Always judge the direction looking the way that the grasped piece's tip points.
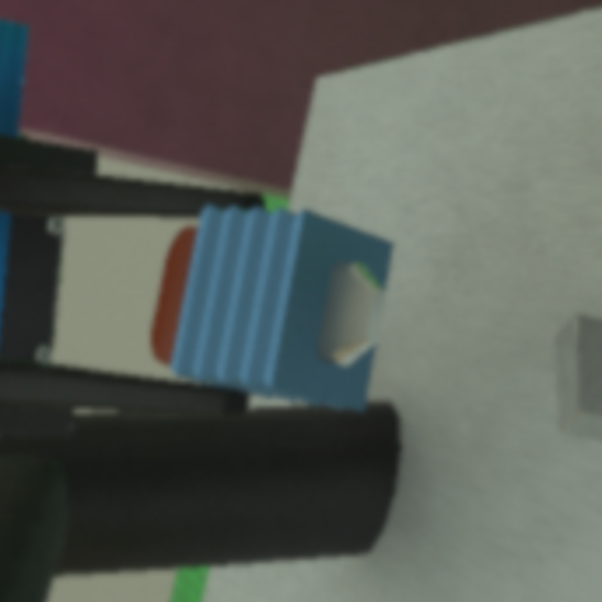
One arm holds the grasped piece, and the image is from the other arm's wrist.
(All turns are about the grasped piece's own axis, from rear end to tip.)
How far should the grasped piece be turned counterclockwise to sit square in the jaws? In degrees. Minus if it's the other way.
-8.0
